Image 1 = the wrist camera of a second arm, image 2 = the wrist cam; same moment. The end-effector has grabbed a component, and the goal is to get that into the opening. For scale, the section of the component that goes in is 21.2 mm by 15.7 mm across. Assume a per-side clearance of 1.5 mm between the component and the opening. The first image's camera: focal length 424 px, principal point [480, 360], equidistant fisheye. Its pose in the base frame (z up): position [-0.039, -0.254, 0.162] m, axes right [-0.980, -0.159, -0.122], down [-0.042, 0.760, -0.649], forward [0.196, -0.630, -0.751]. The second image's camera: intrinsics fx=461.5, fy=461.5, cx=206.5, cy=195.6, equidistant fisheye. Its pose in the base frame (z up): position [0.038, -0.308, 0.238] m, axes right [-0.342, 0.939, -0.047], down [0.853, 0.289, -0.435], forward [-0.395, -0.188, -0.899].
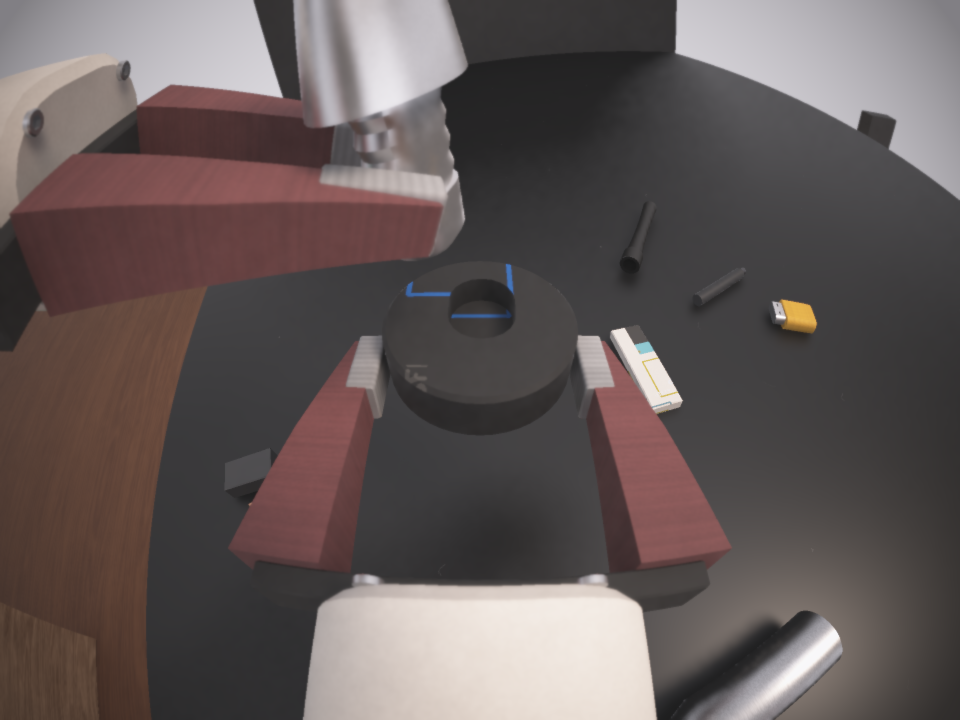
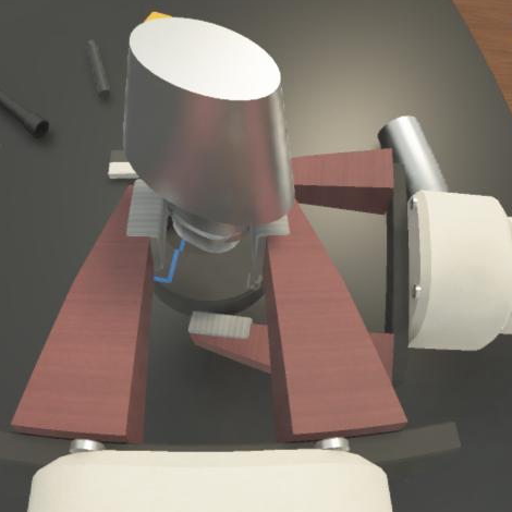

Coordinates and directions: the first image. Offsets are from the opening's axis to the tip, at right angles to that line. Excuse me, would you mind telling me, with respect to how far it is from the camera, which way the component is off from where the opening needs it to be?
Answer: Too near the camera
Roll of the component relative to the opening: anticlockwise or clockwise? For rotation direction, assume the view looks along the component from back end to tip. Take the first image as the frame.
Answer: clockwise
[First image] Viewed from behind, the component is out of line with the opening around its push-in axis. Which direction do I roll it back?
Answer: Counterclockwise
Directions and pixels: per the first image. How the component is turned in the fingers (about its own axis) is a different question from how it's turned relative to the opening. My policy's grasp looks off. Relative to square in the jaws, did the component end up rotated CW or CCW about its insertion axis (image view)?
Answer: CW
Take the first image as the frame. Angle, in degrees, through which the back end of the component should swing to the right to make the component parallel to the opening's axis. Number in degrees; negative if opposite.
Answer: +6
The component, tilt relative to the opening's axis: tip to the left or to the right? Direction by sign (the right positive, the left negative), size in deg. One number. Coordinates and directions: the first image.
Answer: +6
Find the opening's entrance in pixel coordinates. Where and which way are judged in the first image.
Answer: [481, 306]
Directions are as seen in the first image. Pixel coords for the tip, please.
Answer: [425, 233]
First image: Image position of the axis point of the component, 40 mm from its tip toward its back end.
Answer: [387, 56]
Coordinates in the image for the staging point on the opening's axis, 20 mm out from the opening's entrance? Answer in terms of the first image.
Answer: [482, 247]
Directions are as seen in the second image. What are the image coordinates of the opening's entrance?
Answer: [196, 230]
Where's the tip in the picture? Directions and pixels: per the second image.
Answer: [208, 224]
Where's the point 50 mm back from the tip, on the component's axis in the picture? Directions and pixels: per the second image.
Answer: [204, 124]
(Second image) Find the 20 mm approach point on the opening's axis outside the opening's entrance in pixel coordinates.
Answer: [195, 200]
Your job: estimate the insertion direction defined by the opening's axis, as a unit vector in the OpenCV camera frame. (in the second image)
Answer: [0.01, 0.54, 0.84]
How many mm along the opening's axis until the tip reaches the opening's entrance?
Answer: 28.6 mm
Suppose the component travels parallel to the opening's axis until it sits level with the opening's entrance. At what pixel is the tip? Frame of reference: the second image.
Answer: [208, 264]
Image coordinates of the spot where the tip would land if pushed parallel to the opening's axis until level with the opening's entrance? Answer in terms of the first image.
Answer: [435, 323]
